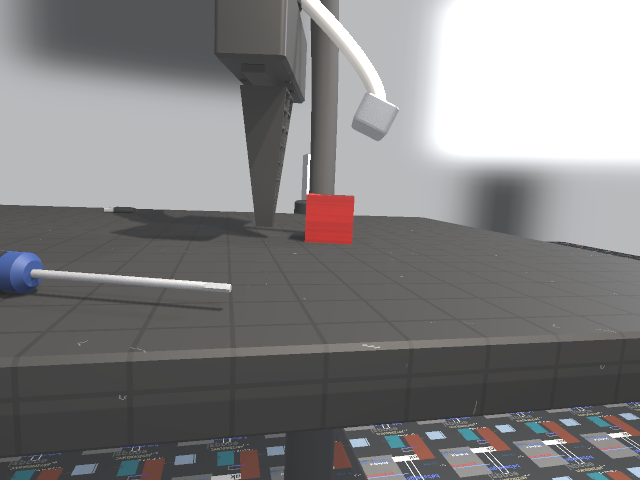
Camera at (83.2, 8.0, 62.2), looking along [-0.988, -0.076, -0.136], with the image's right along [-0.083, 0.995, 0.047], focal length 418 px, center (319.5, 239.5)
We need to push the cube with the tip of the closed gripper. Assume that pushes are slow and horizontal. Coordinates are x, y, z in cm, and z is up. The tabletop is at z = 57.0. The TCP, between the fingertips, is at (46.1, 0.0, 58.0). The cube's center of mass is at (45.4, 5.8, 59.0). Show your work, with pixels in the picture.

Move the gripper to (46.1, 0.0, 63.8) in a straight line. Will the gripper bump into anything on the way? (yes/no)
Path of the gripper's tip: (264, 226) to (266, 161)
Height above the table: 1.0 cm to 6.8 cm
Nothing is in the way.
Answer: no
